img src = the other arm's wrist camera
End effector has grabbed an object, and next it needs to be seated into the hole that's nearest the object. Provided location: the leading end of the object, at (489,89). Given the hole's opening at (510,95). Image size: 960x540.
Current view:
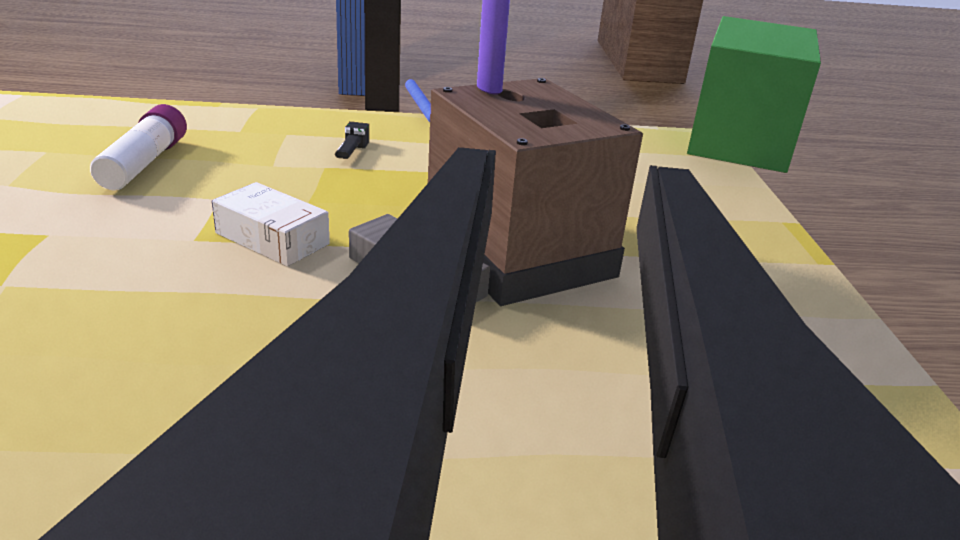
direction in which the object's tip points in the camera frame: [-0.07, 0.85, 0.52]
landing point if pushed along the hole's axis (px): (489,93)
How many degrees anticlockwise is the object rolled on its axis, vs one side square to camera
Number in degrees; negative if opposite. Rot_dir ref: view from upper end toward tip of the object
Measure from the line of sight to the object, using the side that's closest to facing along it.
+29
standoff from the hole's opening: 1.7 mm
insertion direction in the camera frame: [-0.07, 0.85, 0.52]
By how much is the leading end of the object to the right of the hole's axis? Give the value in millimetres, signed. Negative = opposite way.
-9.7
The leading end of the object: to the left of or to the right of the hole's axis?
left
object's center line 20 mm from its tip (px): (492,44)
